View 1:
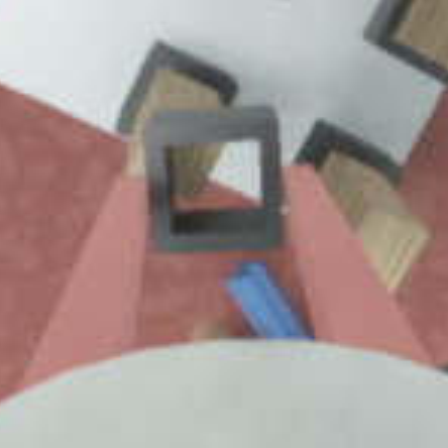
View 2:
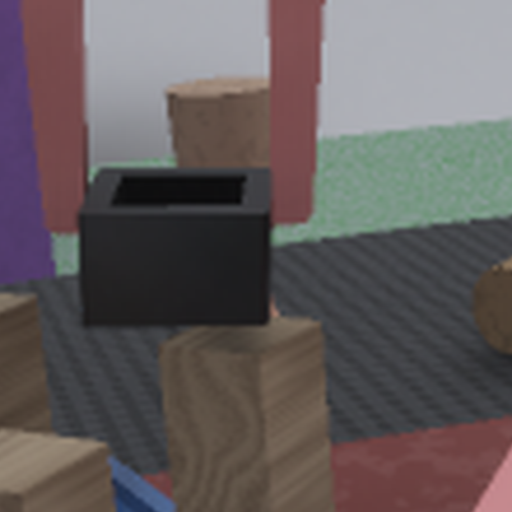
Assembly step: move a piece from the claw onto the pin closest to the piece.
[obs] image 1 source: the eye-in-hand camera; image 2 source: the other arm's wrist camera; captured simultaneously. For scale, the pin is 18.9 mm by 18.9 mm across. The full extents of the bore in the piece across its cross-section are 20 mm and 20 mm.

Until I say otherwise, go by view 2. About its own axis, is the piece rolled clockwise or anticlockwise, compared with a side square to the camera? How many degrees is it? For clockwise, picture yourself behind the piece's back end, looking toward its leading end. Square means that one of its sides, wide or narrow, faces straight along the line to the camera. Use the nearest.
Clockwise, 4°
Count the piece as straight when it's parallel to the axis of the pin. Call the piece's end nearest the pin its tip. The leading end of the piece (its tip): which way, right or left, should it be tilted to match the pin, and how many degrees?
Right, 4°
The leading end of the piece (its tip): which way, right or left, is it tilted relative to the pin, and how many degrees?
Left, 4°
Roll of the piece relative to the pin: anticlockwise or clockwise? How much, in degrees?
Anticlockwise, 30°
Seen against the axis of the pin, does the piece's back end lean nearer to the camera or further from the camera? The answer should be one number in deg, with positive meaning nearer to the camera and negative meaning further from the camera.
3
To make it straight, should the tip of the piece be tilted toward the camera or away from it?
The tip should be tilted 3° toward the camera.
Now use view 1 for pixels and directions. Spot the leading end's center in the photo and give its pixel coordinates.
(216, 167)
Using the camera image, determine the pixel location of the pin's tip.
(176, 155)
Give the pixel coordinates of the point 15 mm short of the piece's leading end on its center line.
(214, 185)
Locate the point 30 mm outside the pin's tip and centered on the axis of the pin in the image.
(176, 196)
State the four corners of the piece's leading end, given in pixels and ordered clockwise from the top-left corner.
(150, 110), (275, 103), (280, 223), (160, 228)
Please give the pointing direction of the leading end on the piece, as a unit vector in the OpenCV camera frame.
[0.05, -0.34, 0.94]
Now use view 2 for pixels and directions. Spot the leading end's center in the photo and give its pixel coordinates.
(180, 298)
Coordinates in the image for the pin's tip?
(240, 332)
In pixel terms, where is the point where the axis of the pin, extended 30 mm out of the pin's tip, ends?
(227, 144)
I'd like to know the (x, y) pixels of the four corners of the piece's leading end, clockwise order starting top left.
(100, 272), (273, 271), (268, 327), (79, 328)
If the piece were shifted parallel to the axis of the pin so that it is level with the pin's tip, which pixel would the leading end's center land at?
(183, 333)
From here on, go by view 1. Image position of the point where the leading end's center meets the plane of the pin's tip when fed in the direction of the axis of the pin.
(215, 160)
